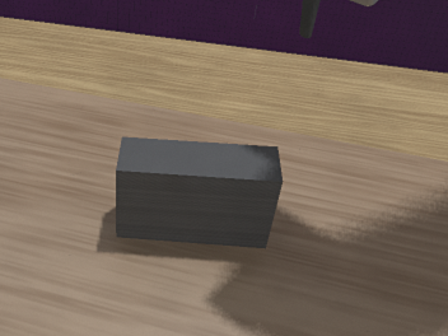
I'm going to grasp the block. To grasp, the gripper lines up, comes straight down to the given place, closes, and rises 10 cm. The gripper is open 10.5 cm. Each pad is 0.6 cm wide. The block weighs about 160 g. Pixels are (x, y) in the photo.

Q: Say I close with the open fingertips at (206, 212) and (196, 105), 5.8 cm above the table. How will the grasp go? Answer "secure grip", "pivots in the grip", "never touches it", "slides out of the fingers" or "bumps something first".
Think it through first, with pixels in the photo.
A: Way in: clear.
Between the pads: nothing. They close 0.4 cm short of it.
Answer: never touches it
